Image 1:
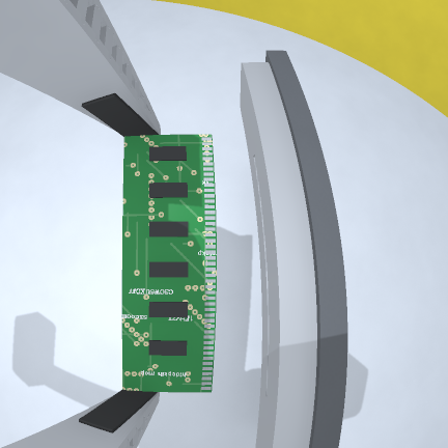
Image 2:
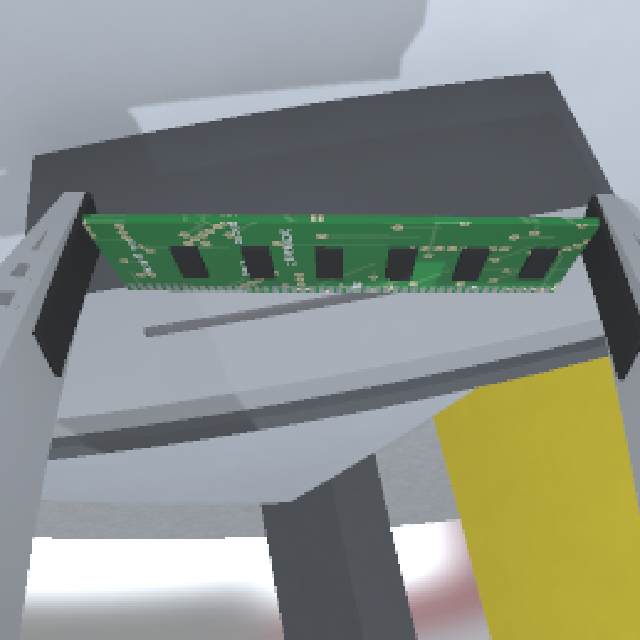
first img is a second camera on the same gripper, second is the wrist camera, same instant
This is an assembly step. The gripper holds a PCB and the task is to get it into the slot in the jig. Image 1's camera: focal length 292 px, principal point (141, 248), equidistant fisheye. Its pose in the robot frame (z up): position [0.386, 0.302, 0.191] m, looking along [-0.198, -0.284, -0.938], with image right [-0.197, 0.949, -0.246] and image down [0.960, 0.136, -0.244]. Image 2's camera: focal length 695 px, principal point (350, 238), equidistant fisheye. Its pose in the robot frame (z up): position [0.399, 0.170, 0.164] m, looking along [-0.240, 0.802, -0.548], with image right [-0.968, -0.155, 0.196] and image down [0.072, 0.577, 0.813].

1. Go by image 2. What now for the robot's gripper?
Tilt the PCB's rear end 7° away from the camera, pivoting on its leading end. Twist it 11° counterclockwise, as seen from its rear end. Move the PCB 2 mm left and 8 mm away from the camera. Then slide it straight in.
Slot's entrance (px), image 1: (266, 267)
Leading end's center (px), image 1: (216, 263)
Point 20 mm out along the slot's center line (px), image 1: (214, 269)
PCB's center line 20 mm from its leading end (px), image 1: (159, 263)
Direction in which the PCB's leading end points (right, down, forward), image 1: [0.99, 0.00, -0.12]
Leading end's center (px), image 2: (340, 290)
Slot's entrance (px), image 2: (334, 299)
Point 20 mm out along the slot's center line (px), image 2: (331, 257)
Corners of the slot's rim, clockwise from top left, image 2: (149, 326), (511, 261), (515, 270), (150, 337)
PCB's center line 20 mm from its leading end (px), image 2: (340, 250)
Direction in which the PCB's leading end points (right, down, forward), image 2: [-0.01, 0.45, 0.89]
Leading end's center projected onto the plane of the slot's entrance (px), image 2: (342, 328)
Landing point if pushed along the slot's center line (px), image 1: (270, 261)
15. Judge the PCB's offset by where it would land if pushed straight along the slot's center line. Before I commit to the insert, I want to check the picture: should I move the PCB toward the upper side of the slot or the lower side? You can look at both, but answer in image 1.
Move it toward the lower side in the picture.
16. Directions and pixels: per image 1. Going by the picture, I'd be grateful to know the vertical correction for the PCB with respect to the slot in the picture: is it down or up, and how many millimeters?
Down, 2 mm
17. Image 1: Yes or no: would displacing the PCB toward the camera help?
No
